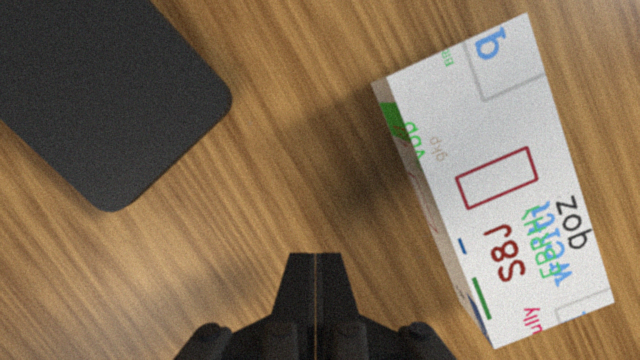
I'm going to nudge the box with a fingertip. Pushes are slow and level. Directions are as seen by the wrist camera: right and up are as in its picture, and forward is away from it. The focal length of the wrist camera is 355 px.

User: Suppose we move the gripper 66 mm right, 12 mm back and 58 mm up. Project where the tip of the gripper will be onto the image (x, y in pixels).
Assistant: [527, 93]

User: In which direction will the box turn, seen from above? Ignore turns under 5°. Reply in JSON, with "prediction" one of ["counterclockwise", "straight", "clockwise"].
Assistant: {"prediction": "clockwise"}
